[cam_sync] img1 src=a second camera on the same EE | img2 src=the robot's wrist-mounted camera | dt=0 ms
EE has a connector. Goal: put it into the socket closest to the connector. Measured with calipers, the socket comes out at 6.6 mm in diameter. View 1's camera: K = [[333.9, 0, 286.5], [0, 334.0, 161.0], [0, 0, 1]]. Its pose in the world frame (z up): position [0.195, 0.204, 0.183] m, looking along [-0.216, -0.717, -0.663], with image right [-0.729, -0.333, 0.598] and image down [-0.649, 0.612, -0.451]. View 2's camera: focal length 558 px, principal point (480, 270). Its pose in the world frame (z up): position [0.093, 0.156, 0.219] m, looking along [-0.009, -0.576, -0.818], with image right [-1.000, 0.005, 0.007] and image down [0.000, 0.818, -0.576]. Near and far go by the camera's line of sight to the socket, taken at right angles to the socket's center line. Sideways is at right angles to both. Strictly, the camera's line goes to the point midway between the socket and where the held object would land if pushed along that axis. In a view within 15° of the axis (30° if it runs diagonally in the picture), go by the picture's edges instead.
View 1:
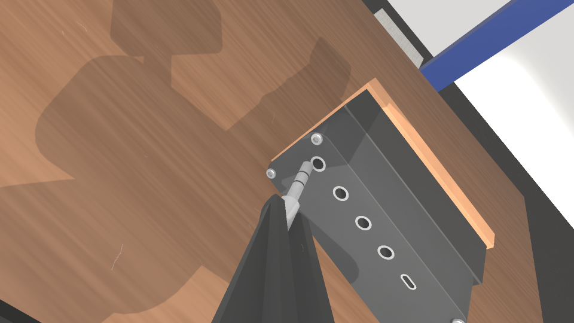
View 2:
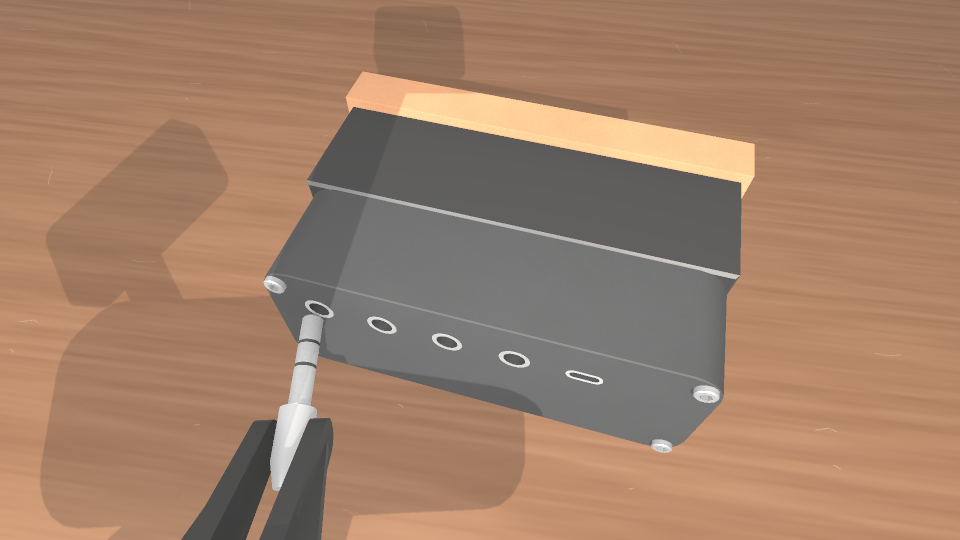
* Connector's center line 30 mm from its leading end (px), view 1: (289, 202)
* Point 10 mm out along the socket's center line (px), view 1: (309, 171)
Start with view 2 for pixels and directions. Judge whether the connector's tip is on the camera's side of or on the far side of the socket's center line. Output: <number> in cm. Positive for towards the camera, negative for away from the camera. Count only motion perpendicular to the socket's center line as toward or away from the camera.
-0.57
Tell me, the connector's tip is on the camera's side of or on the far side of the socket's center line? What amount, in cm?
Far side, 0.57 cm
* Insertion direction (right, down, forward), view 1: [0.52, -0.41, 0.75]
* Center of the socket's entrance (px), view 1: (318, 164)
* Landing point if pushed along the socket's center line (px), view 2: (314, 315)
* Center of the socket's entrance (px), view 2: (319, 309)
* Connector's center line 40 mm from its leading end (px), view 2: (292, 444)
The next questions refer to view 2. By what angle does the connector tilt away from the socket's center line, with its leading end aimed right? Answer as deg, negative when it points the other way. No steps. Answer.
-16
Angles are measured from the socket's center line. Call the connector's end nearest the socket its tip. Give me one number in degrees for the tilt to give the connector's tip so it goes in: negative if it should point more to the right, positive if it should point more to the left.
-16°
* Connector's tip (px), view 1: (308, 164)
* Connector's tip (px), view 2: (313, 317)
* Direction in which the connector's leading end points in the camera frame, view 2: [-0.01, -0.85, 0.53]
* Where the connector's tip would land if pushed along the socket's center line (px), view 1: (309, 163)
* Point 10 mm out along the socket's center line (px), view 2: (305, 336)
